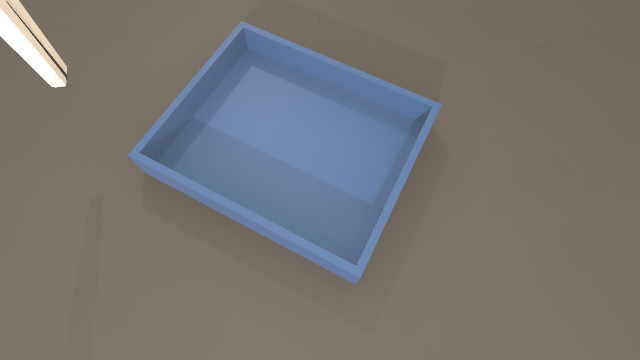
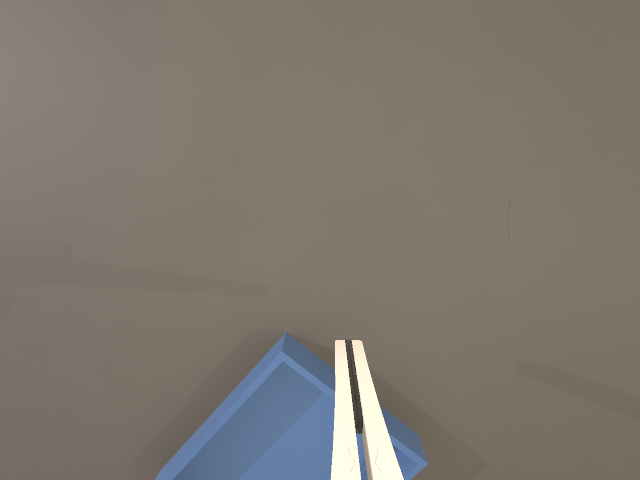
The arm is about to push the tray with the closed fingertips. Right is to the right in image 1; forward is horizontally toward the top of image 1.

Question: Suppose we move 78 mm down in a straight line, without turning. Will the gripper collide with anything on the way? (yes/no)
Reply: yes
